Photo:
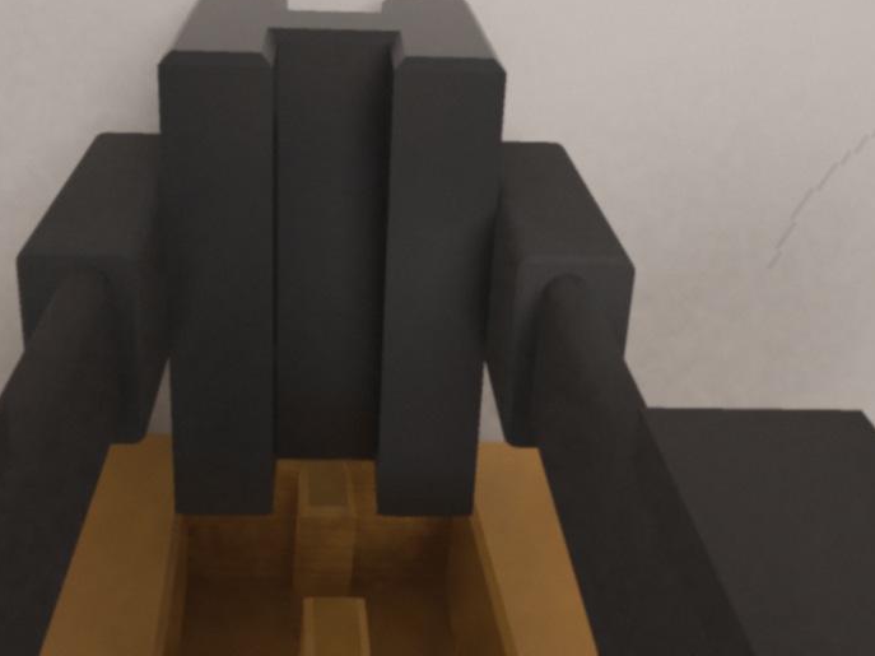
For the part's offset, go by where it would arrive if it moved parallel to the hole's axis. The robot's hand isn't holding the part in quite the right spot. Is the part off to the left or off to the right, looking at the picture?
It's off to the left.

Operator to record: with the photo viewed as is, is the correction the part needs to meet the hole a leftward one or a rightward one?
Rightward

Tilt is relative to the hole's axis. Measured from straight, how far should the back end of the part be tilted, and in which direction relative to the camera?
2°, away from the camera

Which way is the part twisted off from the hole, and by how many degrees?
Clockwise, 3°

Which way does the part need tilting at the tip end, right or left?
Left

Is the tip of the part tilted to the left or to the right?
The tip is tilted to the right.

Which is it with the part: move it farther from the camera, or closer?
Move it closer to the camera, 6.6 mm.

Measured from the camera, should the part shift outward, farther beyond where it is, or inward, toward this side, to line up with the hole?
Inward

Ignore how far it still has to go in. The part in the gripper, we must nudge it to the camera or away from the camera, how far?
To the camera, 6.6 mm.
